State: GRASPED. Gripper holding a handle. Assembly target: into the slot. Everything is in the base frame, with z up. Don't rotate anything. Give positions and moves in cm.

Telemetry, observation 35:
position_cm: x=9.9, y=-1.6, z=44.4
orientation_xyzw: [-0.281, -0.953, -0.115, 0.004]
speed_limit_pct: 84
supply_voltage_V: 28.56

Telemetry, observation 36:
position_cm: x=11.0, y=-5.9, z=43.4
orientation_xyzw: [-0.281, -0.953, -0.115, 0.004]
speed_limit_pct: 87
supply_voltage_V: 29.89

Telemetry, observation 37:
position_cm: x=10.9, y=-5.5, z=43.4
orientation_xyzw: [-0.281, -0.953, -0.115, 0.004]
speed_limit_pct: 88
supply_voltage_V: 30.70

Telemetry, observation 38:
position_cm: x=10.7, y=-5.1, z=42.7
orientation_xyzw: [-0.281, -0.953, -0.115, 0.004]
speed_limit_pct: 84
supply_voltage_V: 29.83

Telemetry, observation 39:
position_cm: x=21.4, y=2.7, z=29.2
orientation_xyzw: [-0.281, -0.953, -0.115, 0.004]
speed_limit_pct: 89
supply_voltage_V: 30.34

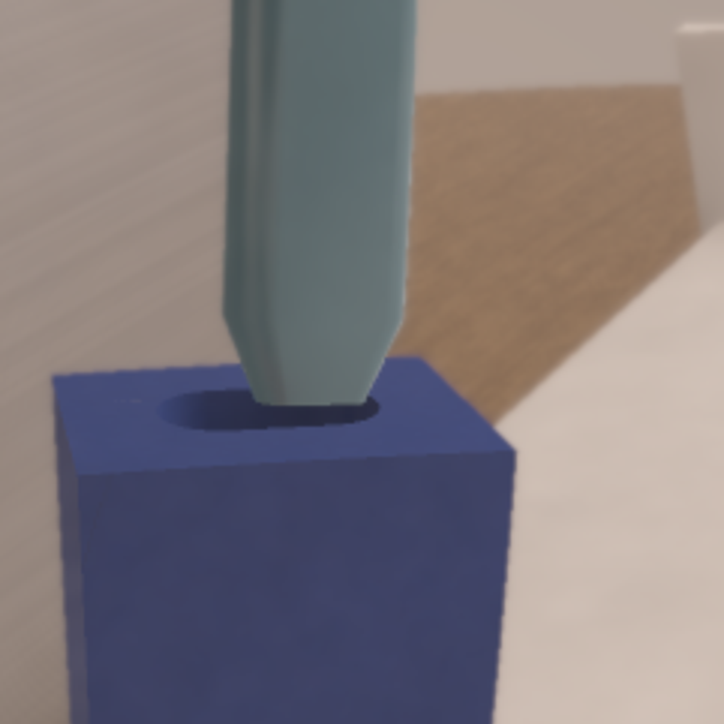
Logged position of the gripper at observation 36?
x=11.0, y=-5.9, z=43.4
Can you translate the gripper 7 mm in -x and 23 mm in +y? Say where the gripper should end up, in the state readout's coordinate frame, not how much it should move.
x=20.7, y=5.0, z=29.2
